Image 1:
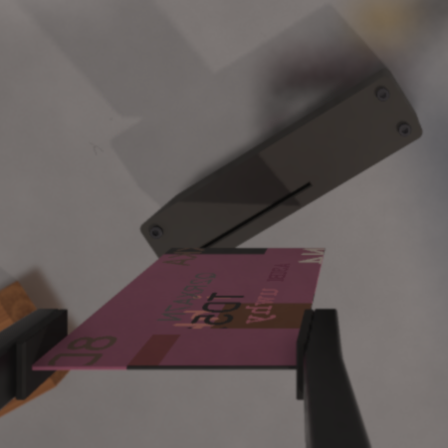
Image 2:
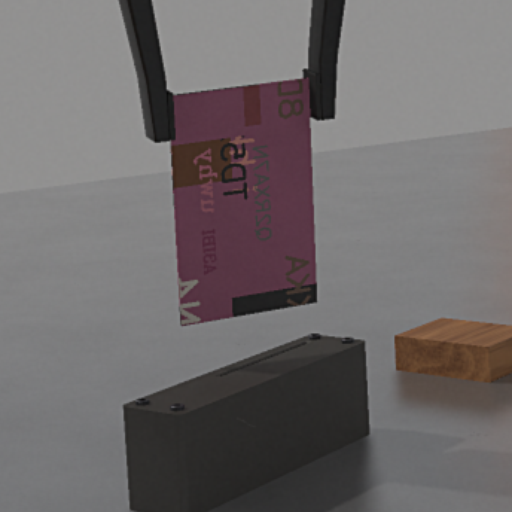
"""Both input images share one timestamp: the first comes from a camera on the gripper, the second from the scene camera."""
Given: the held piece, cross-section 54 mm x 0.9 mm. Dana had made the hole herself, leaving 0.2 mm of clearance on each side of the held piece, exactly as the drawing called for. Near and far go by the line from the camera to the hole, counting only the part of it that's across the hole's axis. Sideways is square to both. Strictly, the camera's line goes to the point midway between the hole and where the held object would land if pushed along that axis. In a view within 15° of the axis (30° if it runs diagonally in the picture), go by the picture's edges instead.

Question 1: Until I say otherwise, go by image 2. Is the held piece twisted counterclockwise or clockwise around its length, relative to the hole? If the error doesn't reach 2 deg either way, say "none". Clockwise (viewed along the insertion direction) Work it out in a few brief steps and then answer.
Across its leading end, its midline runs from [184, 325] to [313, 303]
Matched to the hole, that would run from [207, 335] to [290, 294]
So it's rolled about 32° clockwise
Answer: clockwise
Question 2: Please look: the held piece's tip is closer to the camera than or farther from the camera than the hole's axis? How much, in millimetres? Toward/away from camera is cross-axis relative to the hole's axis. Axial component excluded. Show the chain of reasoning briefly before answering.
Image 2: leading end at [249, 314], hole at [265, 358]
Image 1: leading end at [248, 249], hole at [249, 220]
Let g be the gap along the axis, d the offset away from image 2's camera, and s the offset to the right in image 2
s ≈ -4.6 mm
In image 2 it looks 16.4 mm out along the axis: 0.97 g + 0.24 d = 16.4
In image 1 it looks 8.5 mm out along the axis: 0.4 g + 0.9 d + 0.2 s = 8.5
Solving: g = 16.1 mm, d = 3.3 mm
Answer: farther, 3.3 mm
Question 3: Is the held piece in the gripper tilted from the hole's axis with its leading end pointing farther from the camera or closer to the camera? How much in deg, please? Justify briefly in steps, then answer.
If it were straight, the held piece would be seen about 78° from end-on
It's seen about 71° from end-on
Its tail end leans 78 - 71 = 7° closer to the camera, so its leading end points farther from the camera
Answer: farther, 7 deg
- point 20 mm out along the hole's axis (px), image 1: [236, 240]
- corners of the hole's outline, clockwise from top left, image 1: [191, 252], [306, 183], [308, 186], [193, 255]
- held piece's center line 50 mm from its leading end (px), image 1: [210, 302]
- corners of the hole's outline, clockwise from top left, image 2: [219, 374], [304, 342], [307, 342], [222, 375]
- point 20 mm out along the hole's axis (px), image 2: [262, 304]
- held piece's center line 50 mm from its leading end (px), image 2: [243, 183]
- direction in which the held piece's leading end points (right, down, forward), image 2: [0.05, 0.97, 0.22]
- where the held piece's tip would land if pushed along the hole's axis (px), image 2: [252, 356]
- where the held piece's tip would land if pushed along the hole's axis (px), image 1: [257, 232]
